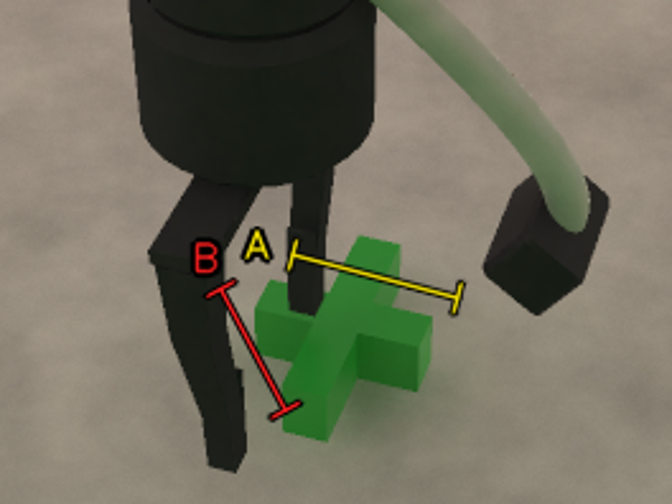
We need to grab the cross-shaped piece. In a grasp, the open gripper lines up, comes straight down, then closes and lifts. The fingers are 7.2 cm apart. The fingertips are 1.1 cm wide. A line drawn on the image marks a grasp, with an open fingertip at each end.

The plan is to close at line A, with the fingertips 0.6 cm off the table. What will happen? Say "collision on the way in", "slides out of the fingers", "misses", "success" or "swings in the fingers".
success
